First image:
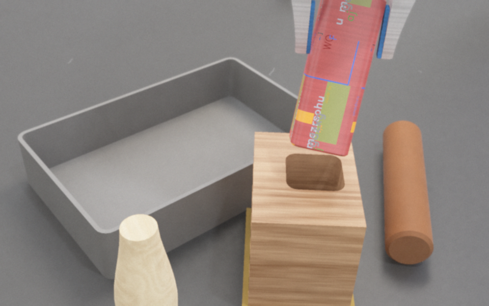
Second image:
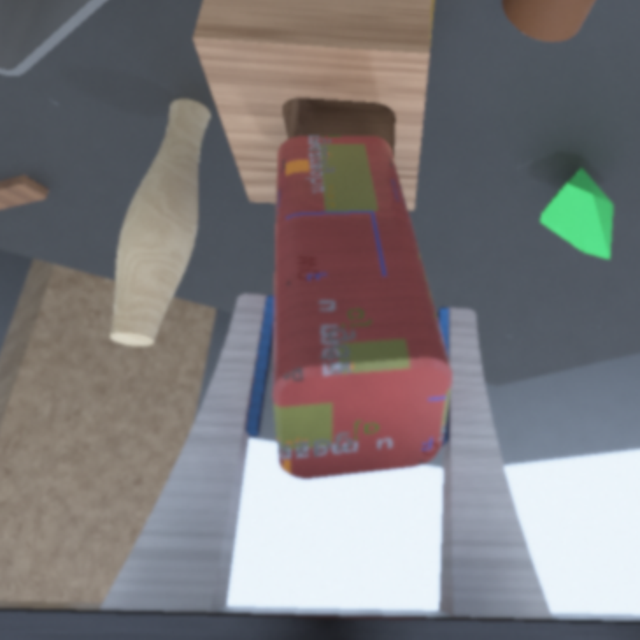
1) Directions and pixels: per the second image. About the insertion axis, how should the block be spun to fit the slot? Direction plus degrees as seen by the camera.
CCW 3°
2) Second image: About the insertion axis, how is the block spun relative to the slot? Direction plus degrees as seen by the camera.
CW 3°
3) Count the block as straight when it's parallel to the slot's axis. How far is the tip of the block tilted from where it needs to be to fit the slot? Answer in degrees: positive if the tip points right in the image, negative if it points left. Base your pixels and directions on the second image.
-7°
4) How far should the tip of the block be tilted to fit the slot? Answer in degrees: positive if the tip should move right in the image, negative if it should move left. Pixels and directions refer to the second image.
+7°
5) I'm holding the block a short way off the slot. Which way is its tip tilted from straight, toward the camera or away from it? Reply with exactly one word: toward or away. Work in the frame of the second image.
away
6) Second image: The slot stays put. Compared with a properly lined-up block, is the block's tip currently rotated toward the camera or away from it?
The tip is rotated 27° away from the camera.
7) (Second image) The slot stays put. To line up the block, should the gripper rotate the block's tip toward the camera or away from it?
Rotate the tip 27° toward the camera.
